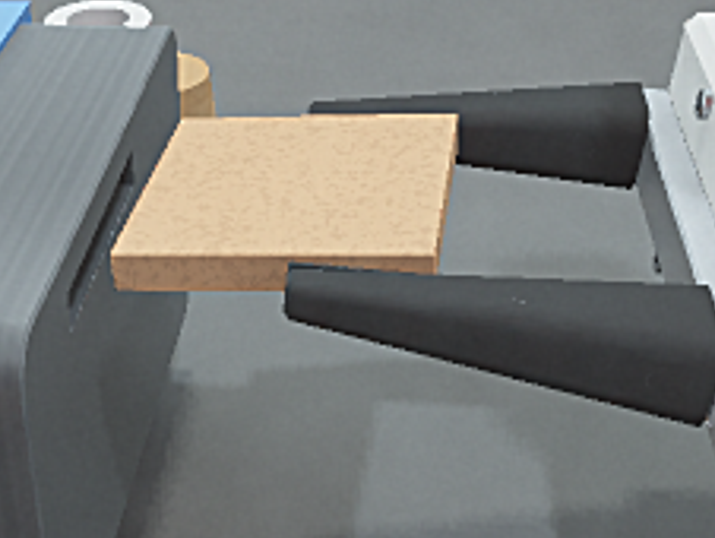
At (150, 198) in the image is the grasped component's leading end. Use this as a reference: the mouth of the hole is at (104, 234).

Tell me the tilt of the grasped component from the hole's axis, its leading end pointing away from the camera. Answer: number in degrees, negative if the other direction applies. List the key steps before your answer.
If it were straight, the grasped component would be seen about 79° from end-on
It's seen about 74° from end-on
Its back end leans 79 - 74 = 5° towards the camera, so its leading end points away from the camera
=> 5

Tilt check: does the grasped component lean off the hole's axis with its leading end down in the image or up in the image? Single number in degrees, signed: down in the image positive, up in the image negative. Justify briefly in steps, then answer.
Leading end at (150, 198)
30 mm back along its center line: (334, 196)
If it were straight, that would be at (335, 205)
The difference has a component of 8.5 px up in the image
At about 6.43 px/mm, that's 8.5 / 6.43 = 1.3 mm
Its back end leans asin(1.3 / 30) = 2° that way, so its leading end points down in the image
=> 2
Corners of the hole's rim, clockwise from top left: (131, 151), (134, 184), (71, 331), (67, 294)
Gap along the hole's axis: 8.3 mm
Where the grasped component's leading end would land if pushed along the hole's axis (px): (100, 196)
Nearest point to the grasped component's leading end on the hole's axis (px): (152, 237)
